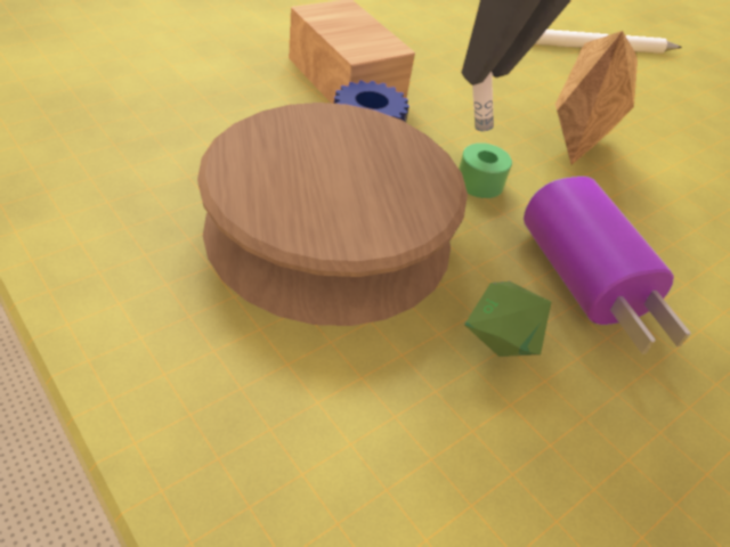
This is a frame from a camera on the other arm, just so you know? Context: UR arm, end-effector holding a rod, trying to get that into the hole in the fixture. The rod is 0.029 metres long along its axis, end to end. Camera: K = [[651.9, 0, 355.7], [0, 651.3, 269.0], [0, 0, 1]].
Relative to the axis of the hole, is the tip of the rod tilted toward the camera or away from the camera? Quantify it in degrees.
toward, 1°

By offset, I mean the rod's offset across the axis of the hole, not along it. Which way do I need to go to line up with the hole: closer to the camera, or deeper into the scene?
Closer to the camera.

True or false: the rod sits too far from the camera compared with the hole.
True

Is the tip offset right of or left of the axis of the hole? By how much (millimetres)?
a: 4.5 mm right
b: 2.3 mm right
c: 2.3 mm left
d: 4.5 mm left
d

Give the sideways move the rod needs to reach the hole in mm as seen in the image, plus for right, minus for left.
+4.5 mm

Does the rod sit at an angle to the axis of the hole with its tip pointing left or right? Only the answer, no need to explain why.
right

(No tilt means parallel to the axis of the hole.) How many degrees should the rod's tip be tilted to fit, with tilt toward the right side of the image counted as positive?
-17°

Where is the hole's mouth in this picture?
(487, 156)

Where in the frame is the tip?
(484, 126)

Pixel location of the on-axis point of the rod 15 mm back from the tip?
(482, 89)

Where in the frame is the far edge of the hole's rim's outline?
(489, 151)

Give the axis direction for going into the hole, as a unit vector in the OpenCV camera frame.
[-0.11, 0.70, 0.71]

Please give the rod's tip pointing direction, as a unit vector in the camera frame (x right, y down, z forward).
[0.17, 0.76, 0.63]

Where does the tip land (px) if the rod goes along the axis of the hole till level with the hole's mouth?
(477, 149)
